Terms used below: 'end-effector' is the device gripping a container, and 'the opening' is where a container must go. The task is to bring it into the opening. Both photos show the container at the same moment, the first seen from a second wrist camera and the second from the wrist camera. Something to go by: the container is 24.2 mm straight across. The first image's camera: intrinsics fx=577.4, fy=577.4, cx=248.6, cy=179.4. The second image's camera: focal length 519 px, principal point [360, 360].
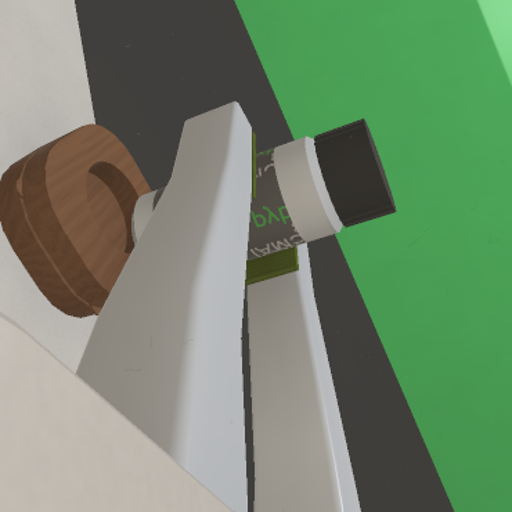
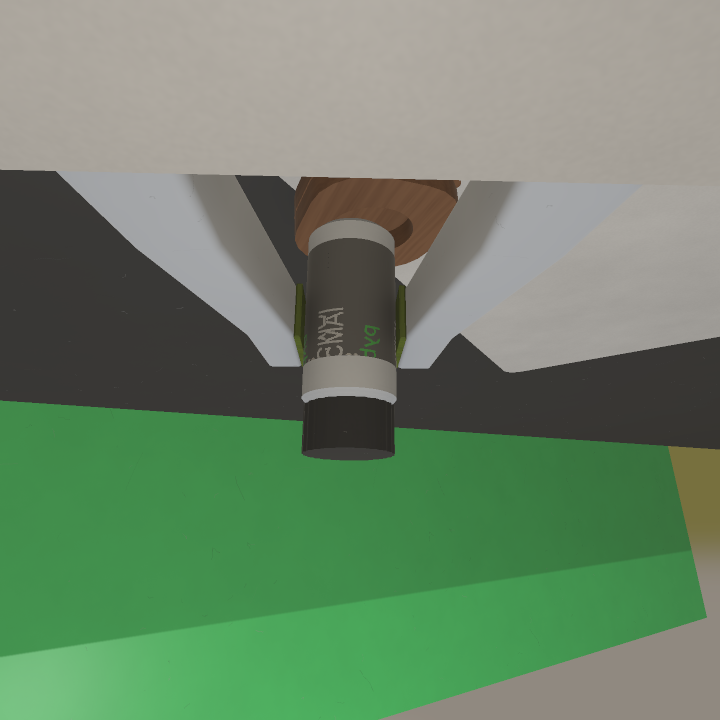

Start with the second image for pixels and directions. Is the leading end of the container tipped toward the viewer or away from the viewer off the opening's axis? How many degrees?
away, 1°
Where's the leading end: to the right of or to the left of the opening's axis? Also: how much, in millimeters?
left, 5 mm
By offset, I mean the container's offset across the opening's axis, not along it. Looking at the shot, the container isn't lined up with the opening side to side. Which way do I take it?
Right
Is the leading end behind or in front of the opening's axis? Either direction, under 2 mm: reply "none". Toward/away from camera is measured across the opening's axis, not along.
in front
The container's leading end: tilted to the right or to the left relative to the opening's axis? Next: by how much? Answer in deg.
right, 3°
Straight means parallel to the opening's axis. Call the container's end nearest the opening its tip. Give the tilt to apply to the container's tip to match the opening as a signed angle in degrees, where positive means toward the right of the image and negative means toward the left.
-3°
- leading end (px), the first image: [152, 240]
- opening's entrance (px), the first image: [118, 206]
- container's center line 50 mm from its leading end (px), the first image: [335, 179]
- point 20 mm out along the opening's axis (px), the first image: [180, 180]
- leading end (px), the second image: [351, 238]
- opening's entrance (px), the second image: [369, 232]
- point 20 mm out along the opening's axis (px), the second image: [373, 291]
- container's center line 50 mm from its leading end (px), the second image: [348, 411]
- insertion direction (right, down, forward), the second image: [-0.05, -0.95, 0.30]
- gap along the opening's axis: 9 mm
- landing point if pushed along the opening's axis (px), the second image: [350, 211]
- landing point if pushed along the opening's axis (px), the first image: [124, 252]
